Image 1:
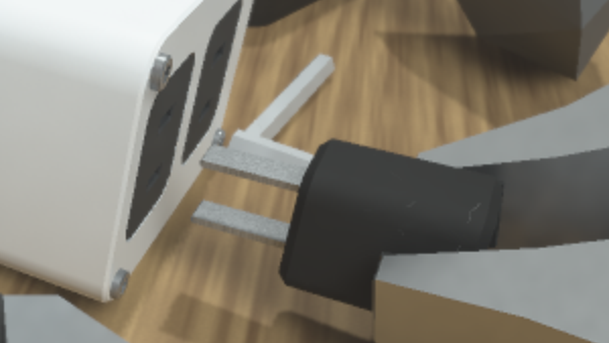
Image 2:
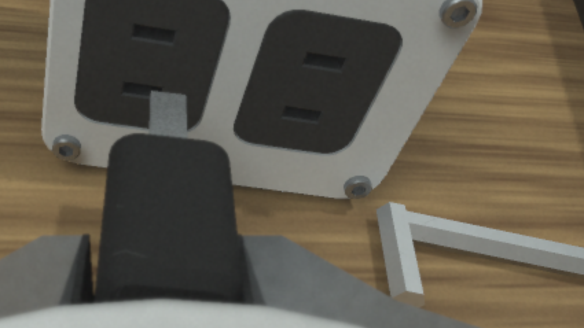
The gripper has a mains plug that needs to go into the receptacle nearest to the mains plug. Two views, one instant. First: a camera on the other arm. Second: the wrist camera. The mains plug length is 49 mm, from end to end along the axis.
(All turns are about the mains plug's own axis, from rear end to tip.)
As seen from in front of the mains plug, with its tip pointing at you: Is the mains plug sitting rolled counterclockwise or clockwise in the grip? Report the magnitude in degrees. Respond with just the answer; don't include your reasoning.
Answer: 8° counterclockwise
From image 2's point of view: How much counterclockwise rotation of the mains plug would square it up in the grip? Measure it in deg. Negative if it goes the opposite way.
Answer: +8
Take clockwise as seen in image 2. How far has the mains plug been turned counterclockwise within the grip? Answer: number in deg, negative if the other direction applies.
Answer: -8
